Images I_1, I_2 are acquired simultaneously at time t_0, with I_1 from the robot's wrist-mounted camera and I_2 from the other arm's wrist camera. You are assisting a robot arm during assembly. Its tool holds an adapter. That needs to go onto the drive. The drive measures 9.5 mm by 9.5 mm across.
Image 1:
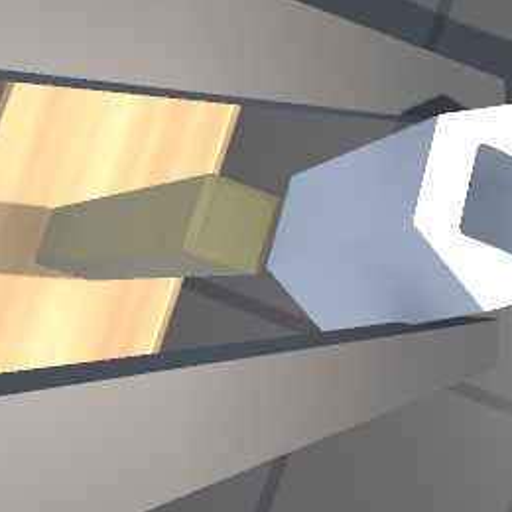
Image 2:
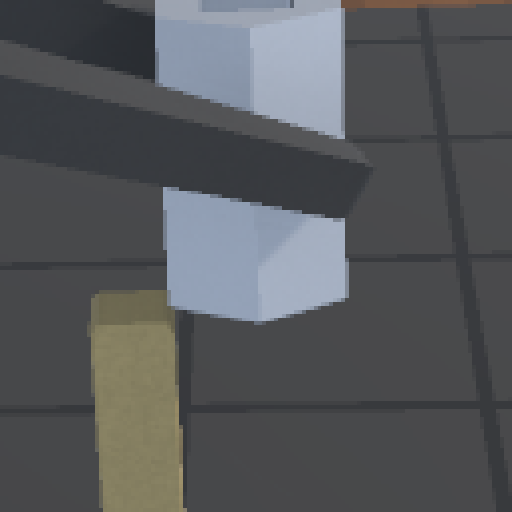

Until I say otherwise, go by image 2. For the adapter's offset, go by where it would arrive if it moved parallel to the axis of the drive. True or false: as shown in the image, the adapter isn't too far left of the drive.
True
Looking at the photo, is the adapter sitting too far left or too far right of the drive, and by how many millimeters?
Too far right, 14.0 mm
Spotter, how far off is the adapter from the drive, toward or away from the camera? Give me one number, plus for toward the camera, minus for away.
-1.7 mm
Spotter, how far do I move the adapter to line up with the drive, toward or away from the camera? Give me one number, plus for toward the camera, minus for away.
+1.7 mm
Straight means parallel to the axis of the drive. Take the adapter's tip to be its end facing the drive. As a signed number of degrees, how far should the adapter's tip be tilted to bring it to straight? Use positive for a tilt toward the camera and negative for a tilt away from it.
-6.5°
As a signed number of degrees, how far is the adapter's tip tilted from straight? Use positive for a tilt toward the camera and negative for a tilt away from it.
+6.5°
